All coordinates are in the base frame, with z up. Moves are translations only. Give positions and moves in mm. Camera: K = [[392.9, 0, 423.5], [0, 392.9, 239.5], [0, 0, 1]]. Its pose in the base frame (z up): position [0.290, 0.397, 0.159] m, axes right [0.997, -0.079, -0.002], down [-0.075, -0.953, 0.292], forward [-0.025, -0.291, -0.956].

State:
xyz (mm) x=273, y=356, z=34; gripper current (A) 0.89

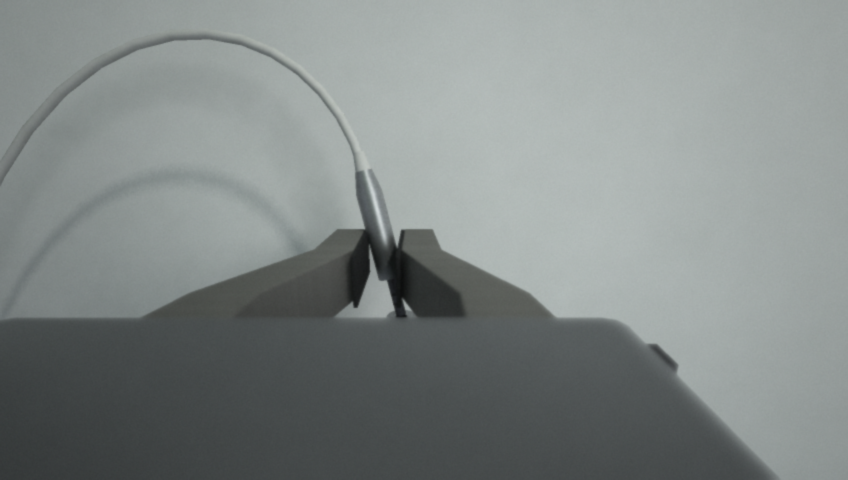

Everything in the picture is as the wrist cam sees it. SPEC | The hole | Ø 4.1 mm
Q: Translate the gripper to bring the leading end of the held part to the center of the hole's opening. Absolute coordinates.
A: x=273, y=356, z=34
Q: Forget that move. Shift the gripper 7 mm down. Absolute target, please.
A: x=273, y=356, z=27
